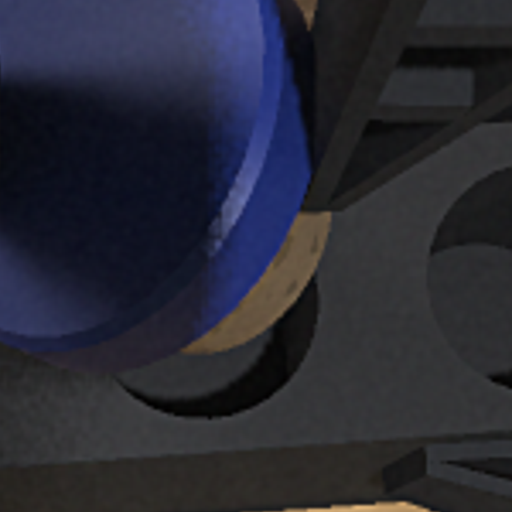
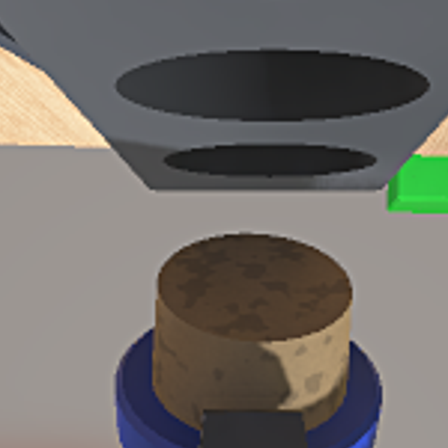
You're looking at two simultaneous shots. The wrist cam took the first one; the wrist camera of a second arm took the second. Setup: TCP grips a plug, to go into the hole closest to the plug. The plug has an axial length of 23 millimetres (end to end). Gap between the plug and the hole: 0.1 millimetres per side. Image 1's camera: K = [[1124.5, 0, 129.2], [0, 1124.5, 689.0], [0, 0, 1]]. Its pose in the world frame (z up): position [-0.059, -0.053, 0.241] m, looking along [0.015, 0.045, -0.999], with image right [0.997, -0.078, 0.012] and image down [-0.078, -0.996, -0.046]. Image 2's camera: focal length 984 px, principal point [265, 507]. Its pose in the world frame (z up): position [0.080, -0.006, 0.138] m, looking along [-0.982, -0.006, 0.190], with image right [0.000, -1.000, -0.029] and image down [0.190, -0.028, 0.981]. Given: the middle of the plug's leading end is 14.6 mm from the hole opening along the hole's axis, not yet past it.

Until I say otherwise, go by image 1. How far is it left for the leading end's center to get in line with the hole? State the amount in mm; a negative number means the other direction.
0.0

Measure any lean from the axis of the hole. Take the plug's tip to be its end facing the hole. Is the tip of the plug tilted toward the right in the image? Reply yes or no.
yes

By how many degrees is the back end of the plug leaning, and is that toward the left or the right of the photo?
34°, toward the left.

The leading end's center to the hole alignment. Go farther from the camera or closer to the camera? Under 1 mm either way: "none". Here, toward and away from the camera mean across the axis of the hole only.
closer

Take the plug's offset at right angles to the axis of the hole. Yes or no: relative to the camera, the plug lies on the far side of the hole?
Yes

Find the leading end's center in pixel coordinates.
[217, 229]

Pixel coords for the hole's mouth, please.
[201, 302]

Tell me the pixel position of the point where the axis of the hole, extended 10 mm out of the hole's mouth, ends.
[209, 266]

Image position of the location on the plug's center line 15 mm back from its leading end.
[132, 166]

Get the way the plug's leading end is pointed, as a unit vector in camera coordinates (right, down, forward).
[0.56, 0.03, 0.83]

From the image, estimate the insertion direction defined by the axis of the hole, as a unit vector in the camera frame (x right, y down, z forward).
[-0.01, 0.02, 1.00]

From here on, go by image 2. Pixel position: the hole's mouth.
[270, 162]

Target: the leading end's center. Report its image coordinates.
[255, 284]

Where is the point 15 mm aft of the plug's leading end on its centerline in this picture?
[249, 379]

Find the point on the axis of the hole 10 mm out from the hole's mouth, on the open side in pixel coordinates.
[270, 246]

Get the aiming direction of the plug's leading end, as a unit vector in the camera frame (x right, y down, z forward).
[0.06, -0.70, -0.71]

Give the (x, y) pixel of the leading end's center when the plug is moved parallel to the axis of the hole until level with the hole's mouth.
[255, 161]

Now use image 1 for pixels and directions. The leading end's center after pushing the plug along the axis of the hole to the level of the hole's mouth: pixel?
[205, 285]
